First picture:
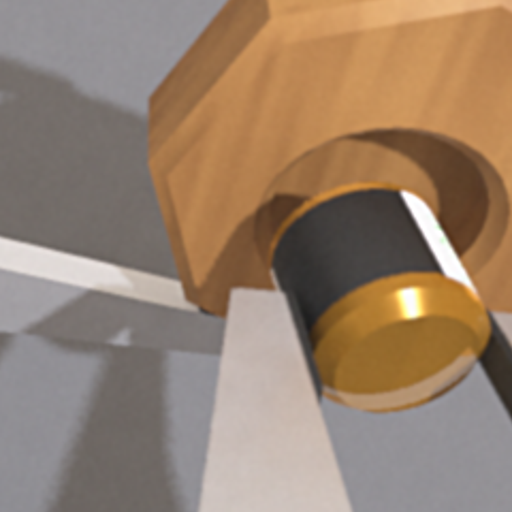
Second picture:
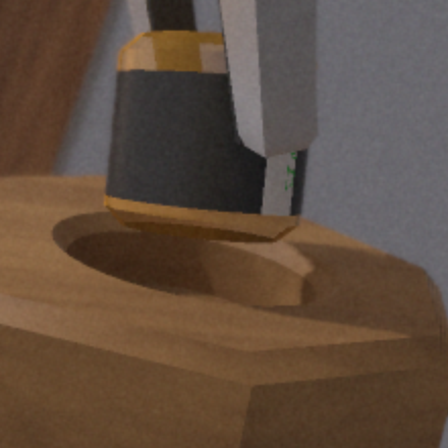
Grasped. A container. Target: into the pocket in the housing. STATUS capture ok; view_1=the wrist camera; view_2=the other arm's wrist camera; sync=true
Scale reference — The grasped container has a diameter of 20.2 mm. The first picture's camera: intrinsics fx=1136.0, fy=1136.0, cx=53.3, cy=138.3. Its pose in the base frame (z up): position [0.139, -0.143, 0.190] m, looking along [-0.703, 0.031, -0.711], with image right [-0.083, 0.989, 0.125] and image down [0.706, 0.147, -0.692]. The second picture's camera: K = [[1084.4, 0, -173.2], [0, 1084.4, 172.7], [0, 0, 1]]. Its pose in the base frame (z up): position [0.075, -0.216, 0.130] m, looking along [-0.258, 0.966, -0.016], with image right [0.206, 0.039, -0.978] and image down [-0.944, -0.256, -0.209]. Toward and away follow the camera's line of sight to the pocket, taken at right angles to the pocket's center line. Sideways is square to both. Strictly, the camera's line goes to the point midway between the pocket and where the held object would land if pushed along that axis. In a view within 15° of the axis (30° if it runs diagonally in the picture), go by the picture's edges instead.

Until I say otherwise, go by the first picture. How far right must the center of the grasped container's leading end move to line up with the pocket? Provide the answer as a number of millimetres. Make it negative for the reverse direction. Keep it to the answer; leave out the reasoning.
4.3
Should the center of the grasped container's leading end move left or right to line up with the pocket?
right
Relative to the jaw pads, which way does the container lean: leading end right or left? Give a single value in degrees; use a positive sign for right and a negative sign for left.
-11
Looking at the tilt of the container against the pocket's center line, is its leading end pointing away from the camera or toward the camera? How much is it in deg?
toward, 4 degrees
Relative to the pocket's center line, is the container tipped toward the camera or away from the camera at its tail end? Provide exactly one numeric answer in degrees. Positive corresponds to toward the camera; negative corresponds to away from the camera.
-4
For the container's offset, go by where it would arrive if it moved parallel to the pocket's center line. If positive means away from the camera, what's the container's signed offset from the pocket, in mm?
-3.8 mm
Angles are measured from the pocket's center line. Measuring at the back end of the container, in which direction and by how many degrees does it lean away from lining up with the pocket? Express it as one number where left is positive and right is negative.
-10°
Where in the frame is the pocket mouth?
(379, 225)
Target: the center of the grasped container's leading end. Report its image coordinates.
(344, 233)
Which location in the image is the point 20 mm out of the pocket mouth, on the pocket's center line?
(407, 345)
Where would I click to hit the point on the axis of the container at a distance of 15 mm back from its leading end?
(387, 324)
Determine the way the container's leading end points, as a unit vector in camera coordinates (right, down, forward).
[-0.13, -0.63, 0.77]
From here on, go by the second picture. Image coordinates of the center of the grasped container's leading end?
(197, 232)
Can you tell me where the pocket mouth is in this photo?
(190, 252)
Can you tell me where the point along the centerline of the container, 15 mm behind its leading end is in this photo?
(211, 94)
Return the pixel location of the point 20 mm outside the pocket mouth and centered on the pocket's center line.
(222, 81)
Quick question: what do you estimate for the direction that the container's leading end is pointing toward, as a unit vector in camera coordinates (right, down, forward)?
[-0.08, 0.99, 0.06]
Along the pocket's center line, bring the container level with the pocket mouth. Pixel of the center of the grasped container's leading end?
(190, 268)
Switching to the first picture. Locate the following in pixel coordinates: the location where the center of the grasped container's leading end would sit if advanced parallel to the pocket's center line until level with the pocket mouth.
(340, 210)
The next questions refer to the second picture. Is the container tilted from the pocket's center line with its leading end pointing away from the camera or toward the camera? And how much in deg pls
toward, 10 degrees
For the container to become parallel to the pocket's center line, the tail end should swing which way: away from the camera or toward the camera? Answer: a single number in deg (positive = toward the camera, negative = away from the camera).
10
